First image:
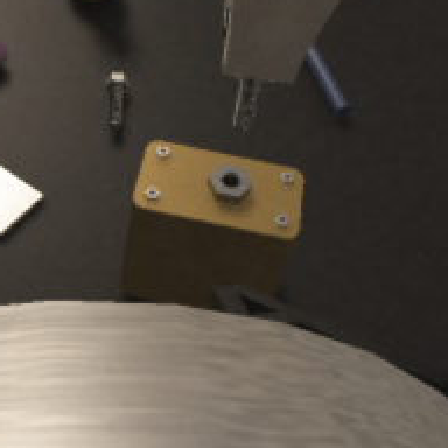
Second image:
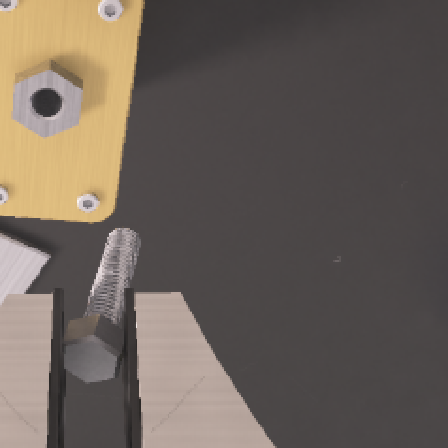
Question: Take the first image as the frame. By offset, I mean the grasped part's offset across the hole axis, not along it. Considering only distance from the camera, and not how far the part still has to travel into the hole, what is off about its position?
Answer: It is too close to the camera

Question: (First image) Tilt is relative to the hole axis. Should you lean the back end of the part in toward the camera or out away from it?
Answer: toward

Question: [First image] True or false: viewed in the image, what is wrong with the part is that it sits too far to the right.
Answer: False

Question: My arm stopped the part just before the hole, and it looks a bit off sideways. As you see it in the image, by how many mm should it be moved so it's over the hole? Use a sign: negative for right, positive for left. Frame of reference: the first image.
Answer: -0.7 mm
